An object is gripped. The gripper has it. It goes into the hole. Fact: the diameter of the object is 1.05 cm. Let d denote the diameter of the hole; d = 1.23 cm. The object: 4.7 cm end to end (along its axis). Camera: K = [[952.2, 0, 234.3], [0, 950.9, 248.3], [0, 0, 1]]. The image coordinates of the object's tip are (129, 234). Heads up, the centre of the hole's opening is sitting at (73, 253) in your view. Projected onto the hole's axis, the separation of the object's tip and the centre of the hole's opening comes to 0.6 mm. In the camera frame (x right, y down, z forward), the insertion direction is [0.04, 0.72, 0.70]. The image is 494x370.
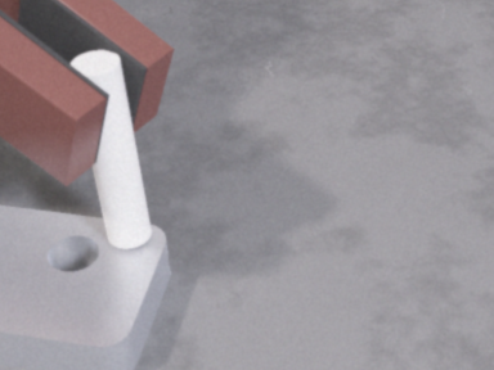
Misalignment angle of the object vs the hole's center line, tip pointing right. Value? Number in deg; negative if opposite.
2
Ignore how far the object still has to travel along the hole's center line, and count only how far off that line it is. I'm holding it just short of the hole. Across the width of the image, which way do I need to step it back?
To the left.
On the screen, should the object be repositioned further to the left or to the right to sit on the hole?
It should be repositioned further to the left.
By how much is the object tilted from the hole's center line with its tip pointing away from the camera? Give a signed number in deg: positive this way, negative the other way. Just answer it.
-4
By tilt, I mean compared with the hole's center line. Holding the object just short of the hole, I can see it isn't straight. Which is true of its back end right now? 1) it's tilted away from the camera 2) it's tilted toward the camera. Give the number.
1
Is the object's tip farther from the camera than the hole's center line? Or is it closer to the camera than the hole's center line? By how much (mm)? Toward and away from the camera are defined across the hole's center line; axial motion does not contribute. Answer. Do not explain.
Farther, 2.4 mm
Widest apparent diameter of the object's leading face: 43 px
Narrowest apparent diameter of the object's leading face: 27 px
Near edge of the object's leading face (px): (132, 247)
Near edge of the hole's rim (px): (76, 271)
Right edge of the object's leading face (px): (150, 229)
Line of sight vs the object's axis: 52 degrees
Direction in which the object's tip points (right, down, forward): [0.08, 0.76, 0.64]
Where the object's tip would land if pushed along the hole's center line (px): (129, 236)
